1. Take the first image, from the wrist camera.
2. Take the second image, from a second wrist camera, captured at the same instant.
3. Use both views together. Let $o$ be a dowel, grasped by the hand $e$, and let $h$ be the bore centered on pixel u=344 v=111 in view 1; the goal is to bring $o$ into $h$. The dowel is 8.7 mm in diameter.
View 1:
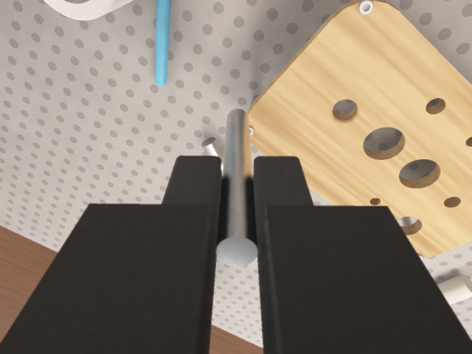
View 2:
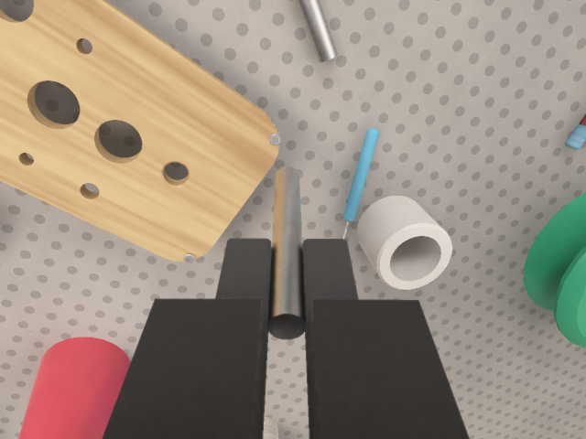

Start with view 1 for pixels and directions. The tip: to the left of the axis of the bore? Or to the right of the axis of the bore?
Left

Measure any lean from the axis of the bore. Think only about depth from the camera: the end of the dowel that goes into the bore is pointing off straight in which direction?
Away from the camera

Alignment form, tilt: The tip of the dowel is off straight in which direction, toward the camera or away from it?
The tip is off straight by 6° away from the camera.

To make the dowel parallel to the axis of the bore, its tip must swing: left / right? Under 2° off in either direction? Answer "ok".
Right
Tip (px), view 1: (237, 119)
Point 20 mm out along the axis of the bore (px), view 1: (350, 137)
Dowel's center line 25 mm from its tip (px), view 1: (237, 149)
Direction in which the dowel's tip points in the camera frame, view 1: [0.02, -0.53, 0.85]
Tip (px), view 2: (287, 176)
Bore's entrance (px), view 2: (175, 174)
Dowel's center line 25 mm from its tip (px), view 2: (287, 214)
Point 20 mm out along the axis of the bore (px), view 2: (170, 196)
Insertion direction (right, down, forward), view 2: [-0.16, -0.46, 0.88]
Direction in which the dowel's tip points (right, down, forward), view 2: [0.00, -0.55, 0.83]
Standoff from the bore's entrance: 11.4 mm
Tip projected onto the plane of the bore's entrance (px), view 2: (283, 165)
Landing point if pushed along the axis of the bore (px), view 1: (242, 106)

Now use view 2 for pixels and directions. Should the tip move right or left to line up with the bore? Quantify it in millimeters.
41.3 mm left

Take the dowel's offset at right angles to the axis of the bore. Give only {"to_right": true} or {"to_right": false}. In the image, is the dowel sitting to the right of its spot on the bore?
{"to_right": true}
